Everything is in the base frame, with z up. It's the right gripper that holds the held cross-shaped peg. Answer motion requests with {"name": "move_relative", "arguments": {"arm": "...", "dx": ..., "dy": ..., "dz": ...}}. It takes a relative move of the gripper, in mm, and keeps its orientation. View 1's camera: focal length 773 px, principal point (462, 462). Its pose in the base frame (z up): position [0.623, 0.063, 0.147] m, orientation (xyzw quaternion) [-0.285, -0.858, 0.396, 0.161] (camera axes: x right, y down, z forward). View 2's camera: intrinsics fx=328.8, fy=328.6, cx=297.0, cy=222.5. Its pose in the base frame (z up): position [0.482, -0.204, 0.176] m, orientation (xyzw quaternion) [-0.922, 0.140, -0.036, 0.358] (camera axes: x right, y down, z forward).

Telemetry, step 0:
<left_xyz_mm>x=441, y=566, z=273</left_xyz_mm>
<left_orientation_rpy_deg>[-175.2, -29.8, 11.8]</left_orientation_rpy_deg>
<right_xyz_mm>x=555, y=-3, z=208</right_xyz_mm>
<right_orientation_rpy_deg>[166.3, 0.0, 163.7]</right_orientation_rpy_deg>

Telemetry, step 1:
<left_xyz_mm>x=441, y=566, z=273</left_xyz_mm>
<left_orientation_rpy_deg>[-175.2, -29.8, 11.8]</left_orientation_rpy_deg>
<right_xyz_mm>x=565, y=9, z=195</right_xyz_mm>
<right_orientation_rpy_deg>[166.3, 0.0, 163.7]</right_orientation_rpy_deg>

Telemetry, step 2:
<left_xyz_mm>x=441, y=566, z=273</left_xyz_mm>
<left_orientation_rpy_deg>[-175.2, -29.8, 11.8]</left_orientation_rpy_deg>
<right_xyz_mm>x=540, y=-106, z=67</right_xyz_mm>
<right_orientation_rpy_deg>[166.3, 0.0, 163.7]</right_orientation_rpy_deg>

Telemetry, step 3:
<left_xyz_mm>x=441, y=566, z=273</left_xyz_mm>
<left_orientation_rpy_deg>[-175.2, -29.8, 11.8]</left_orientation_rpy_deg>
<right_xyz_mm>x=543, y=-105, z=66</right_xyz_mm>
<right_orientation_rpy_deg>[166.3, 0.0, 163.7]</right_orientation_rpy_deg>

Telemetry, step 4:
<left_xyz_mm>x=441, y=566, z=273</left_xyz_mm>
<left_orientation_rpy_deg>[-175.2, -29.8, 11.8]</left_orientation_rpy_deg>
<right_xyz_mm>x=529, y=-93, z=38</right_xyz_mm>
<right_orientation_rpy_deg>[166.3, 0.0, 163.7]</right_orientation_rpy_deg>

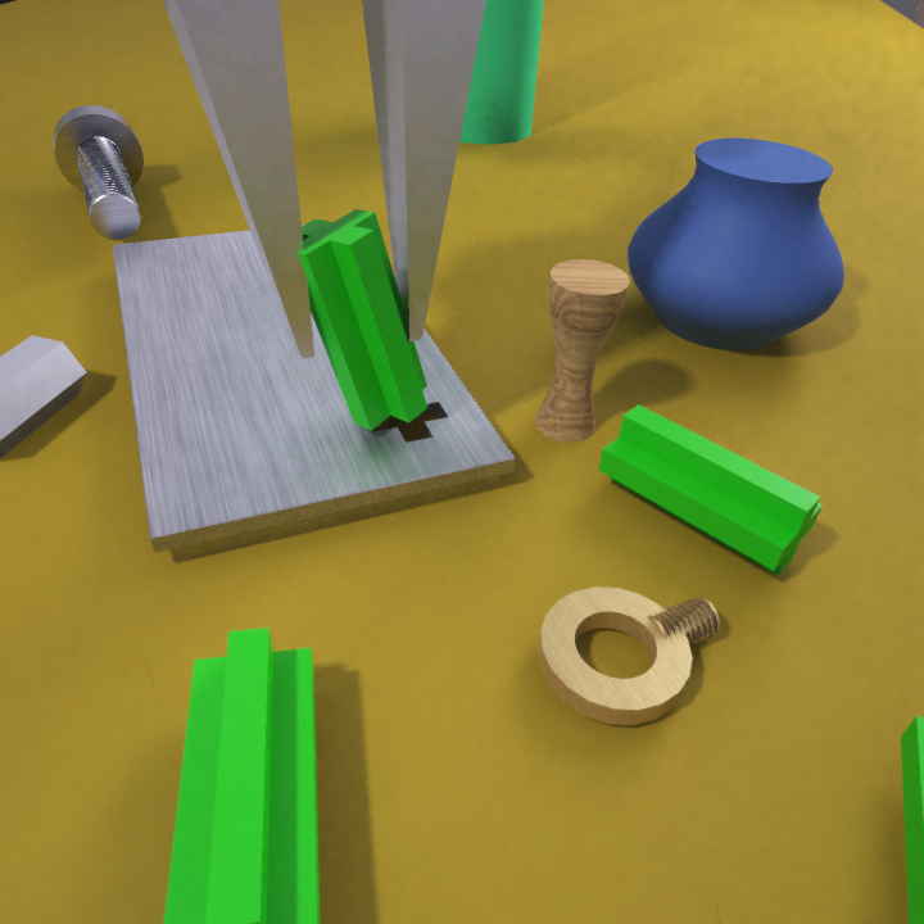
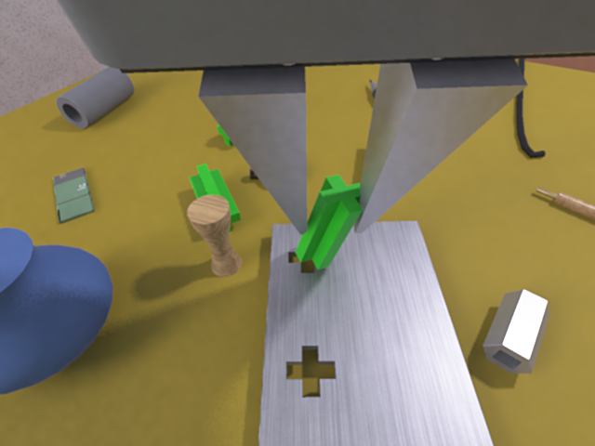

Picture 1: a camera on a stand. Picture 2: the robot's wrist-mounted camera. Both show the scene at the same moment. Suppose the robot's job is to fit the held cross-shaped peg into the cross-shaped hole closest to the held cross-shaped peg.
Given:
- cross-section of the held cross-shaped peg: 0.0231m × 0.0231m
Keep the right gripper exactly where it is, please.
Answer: {"name": "move_relative", "arguments": {"arm": "right", "dx": 0, "dy": 0, "dz": 0}}
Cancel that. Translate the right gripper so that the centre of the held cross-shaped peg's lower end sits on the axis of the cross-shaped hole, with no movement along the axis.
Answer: {"name": "move_relative", "arguments": {"arm": "right", "dx": -4, "dy": 2, "dz": 0}}
